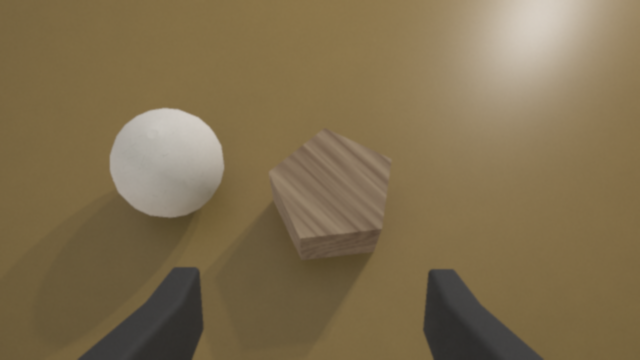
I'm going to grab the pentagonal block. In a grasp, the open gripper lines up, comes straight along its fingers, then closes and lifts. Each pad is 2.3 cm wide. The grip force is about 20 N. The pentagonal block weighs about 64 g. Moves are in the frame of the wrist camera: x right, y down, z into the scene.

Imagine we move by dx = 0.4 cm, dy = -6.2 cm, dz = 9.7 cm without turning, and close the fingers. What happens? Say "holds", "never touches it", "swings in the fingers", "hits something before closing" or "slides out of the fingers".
never touches it

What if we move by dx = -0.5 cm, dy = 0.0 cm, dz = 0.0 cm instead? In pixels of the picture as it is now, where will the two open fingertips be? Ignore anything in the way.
(184, 300) and (408, 302)

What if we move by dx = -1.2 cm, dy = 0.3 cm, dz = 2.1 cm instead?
(183, 292) and (379, 294)

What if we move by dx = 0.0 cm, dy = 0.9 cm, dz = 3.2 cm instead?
(223, 304) and (406, 305)

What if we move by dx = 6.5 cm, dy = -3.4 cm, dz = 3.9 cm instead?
(396, 185) and (572, 187)

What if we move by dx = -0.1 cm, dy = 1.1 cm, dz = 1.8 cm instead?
(210, 320) and (409, 321)

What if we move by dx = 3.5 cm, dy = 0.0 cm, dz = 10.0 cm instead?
(318, 251) and (451, 252)

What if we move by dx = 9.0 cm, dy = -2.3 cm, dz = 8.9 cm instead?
(431, 207) and (569, 209)

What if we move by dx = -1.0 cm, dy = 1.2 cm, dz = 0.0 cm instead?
(168, 339) and (392, 341)
